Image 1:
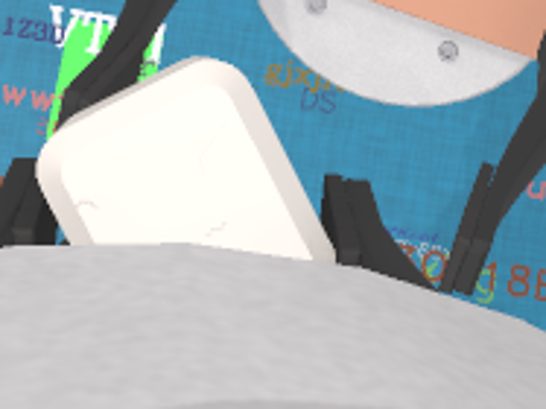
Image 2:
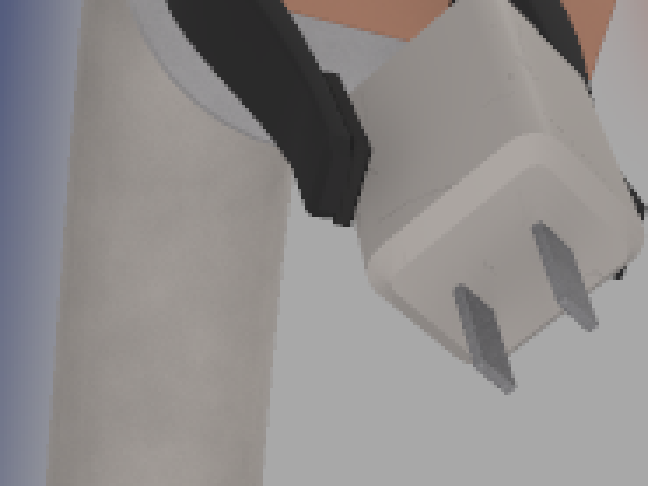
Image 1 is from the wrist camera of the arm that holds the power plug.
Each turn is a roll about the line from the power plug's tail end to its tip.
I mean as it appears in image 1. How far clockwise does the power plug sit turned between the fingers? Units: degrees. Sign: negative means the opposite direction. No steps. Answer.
-31
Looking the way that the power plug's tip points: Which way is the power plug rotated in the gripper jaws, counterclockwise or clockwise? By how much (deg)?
counterclockwise, 31°
